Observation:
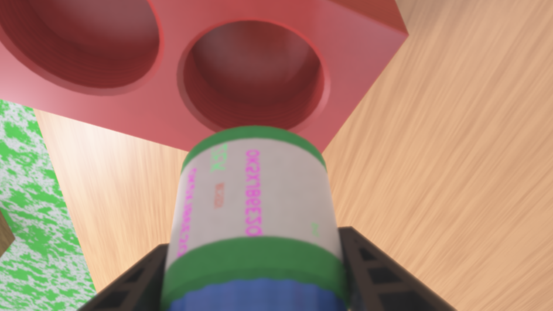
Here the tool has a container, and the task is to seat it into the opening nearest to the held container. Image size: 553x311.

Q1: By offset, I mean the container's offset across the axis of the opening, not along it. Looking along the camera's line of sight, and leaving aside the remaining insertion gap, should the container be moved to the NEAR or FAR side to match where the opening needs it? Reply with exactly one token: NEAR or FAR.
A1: NEAR
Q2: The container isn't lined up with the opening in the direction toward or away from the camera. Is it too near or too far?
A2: Too far
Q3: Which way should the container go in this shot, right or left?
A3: It should go left.
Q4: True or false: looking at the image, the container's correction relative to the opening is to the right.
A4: False
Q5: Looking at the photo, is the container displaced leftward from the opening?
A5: No
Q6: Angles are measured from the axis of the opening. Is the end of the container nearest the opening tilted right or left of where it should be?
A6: left
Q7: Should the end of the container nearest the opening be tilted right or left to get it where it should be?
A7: right
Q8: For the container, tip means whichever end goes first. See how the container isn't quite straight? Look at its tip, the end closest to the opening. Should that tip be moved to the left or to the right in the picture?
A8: Right
